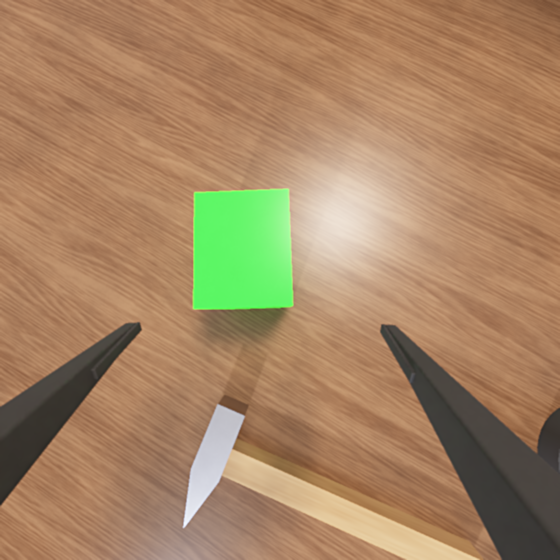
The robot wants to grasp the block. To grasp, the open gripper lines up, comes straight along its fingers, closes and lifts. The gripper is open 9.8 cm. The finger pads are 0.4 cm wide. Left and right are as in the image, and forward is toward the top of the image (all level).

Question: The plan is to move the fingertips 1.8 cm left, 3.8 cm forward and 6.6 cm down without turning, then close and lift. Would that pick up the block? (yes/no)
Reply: yes
